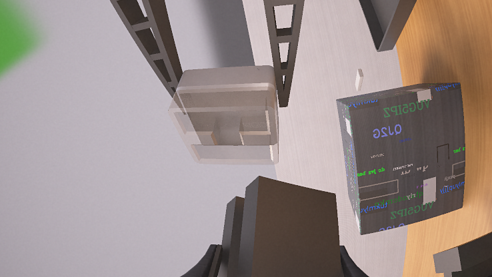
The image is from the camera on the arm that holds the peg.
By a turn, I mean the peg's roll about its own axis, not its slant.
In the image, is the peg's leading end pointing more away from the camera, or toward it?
Away

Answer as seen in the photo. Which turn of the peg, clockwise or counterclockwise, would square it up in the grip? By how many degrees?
29° counterclockwise
